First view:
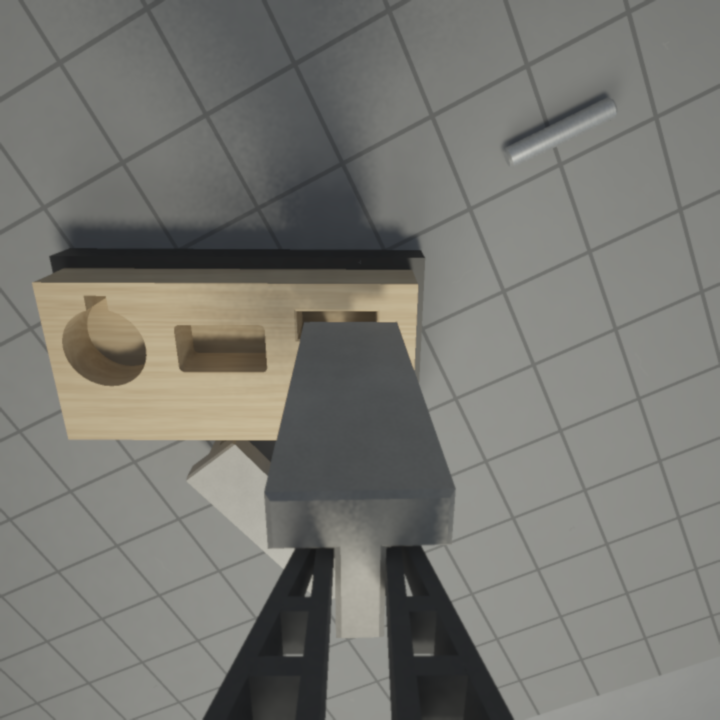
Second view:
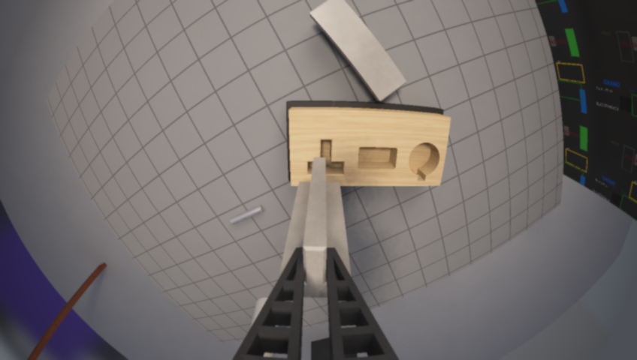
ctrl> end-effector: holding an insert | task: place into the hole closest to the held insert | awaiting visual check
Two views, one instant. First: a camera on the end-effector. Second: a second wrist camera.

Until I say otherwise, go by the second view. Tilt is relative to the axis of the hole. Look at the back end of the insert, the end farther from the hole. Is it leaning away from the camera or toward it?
Away
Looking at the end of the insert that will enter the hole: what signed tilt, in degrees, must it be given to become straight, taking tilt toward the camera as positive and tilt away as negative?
-2°
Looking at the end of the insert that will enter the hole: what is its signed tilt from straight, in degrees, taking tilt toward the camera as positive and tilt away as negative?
2°
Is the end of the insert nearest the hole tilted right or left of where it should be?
right
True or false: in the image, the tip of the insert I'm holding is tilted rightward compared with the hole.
True
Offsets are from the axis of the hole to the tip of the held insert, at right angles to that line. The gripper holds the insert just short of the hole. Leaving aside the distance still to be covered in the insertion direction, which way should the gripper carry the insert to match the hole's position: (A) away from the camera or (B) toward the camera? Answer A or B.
B
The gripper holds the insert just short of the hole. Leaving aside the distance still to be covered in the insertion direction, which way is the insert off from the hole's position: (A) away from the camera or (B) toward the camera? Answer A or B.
A
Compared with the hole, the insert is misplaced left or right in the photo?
Left
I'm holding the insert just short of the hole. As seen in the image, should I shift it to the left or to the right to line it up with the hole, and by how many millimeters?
To the right, 7.3 mm
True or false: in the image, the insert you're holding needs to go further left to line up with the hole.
False
